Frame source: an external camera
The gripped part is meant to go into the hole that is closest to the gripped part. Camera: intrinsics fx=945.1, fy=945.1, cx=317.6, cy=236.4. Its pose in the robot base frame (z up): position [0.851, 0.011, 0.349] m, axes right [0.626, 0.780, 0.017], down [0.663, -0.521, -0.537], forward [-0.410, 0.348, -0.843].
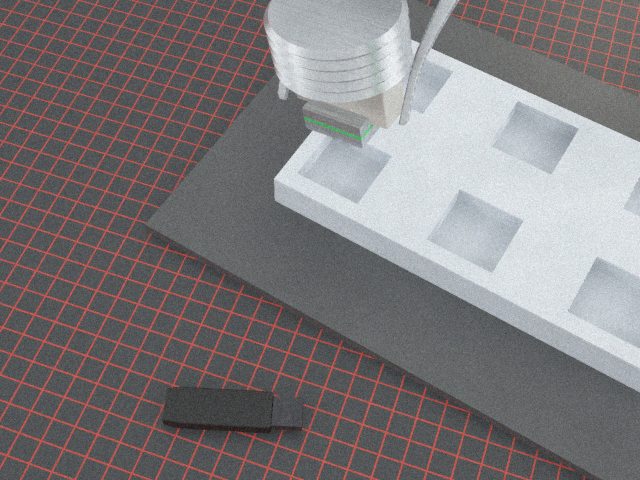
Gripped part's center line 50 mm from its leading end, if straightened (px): (359, 28)
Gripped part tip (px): (352, 118)
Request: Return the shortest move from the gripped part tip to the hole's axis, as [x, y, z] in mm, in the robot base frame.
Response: [-2.1, -0.6, 0.0]
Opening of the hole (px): (344, 164)
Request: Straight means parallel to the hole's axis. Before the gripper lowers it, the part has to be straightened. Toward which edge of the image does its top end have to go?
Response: Right
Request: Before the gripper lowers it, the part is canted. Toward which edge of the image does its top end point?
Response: Left
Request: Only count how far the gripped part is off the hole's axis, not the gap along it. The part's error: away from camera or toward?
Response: Toward the camera.
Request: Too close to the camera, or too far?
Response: Too close.
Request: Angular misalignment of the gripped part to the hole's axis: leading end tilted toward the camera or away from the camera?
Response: Toward
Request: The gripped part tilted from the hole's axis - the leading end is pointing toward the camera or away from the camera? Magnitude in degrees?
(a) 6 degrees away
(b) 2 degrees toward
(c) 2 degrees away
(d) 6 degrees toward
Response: d
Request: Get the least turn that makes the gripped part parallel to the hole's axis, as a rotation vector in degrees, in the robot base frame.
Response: [-3, 11, 0]
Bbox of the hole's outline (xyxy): [296, 126, 392, 204]
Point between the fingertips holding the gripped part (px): (342, 111)
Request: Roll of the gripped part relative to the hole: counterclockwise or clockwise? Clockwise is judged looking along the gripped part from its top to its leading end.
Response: Clockwise
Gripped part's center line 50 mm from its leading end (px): (335, 18)
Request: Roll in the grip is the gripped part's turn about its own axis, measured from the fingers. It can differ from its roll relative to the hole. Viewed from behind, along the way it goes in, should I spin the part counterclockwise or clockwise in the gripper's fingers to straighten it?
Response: counterclockwise
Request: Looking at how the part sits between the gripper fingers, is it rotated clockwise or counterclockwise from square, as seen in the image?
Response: Clockwise
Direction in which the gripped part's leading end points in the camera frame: [0.15, 0.63, 0.76]
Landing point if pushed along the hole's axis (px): (349, 166)
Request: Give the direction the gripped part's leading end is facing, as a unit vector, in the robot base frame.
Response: [0.20, 0.06, -0.98]
